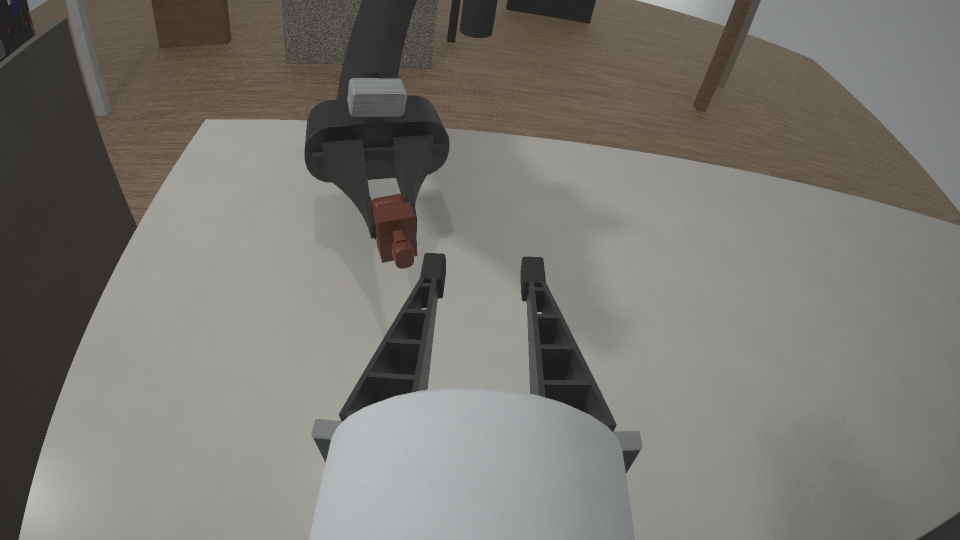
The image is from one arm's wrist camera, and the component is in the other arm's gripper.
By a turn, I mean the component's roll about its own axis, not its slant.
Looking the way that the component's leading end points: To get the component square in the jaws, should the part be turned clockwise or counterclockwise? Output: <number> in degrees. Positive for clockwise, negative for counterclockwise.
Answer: -3
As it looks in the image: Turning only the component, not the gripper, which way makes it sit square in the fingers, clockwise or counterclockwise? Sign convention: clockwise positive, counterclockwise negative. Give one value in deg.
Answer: 3
